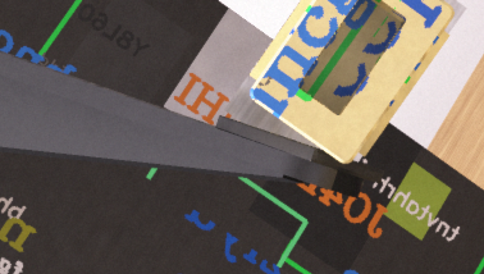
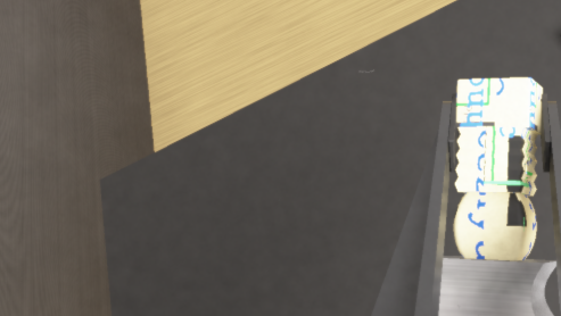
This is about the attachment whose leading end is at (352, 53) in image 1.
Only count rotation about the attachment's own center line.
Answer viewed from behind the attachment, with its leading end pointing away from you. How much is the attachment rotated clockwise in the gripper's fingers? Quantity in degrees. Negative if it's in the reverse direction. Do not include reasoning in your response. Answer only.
-16.6
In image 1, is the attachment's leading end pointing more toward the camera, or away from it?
Toward
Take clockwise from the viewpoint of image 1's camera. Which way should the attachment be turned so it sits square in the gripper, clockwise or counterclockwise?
Counterclockwise
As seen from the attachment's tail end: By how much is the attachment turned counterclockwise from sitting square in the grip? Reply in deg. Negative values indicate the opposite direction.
16.6
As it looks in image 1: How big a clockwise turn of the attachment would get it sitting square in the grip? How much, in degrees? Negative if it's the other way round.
-16.6
